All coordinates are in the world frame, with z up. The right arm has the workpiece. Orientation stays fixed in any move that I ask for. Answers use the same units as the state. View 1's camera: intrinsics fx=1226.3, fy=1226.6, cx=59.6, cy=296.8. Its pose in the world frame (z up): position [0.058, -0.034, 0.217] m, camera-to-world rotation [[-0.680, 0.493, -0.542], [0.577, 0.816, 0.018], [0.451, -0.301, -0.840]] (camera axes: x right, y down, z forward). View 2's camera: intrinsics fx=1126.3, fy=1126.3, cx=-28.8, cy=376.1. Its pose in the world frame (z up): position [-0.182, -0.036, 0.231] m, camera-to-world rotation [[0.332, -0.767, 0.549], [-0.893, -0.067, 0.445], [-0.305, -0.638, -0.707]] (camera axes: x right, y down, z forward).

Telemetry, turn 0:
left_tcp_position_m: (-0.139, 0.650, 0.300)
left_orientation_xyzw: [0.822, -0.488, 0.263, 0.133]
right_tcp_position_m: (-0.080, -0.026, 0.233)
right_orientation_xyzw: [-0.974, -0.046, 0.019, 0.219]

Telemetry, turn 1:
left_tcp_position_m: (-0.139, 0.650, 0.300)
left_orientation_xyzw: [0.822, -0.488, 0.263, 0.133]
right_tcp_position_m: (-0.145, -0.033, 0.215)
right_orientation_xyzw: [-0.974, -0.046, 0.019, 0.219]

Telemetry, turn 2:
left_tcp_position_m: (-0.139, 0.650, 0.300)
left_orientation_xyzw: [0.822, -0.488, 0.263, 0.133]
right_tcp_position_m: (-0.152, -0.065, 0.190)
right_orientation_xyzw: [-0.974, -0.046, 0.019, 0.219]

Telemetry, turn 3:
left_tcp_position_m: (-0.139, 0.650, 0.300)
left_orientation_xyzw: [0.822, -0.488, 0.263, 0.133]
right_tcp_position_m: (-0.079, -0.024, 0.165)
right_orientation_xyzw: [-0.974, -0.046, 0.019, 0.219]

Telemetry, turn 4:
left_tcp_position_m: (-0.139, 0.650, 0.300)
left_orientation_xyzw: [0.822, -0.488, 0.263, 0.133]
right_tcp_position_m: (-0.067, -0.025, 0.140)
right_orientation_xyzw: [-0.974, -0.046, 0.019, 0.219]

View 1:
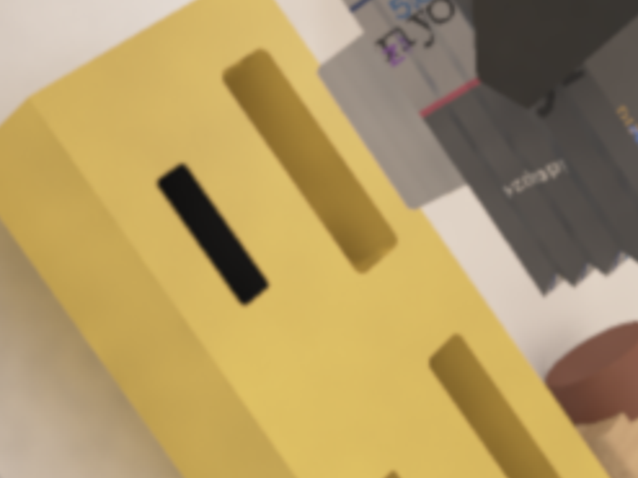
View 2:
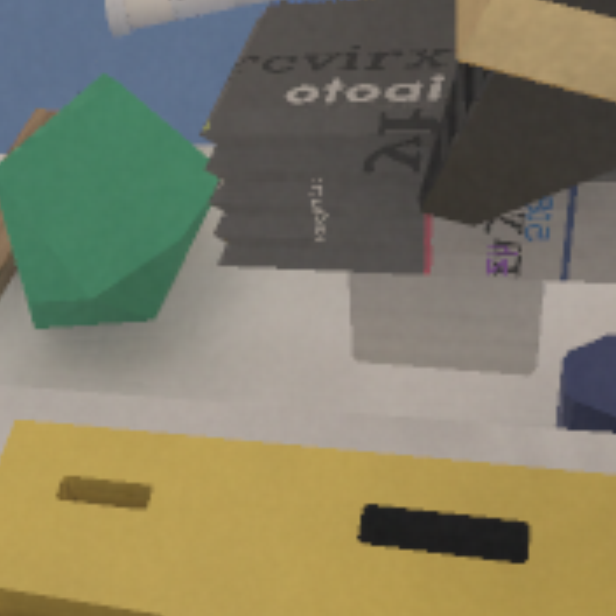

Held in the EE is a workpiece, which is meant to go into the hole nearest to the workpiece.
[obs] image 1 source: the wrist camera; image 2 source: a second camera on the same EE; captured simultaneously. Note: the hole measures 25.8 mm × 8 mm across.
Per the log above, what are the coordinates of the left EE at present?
(-0.139, 0.650, 0.300)
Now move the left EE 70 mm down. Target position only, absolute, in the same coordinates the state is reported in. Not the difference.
(-0.139, 0.650, 0.230)
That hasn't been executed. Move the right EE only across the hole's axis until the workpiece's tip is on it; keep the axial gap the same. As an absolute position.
(-0.069, -0.025, 0.140)
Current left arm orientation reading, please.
[0.822, -0.488, 0.263, 0.133]
